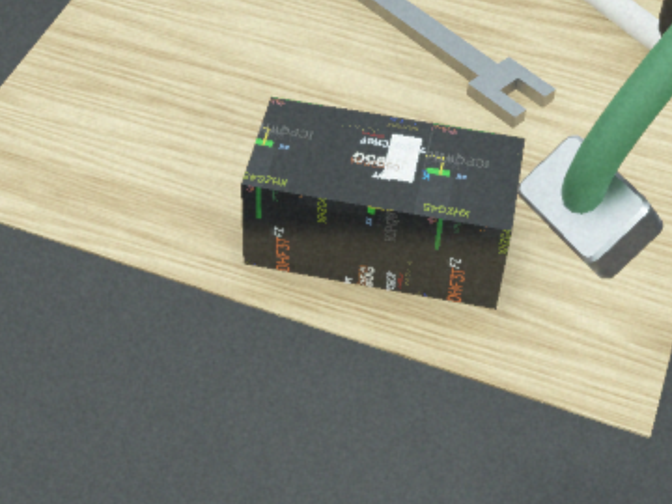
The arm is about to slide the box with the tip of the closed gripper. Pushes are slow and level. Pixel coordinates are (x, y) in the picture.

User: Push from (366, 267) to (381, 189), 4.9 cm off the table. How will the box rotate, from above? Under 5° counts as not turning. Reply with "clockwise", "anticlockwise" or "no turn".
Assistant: no turn
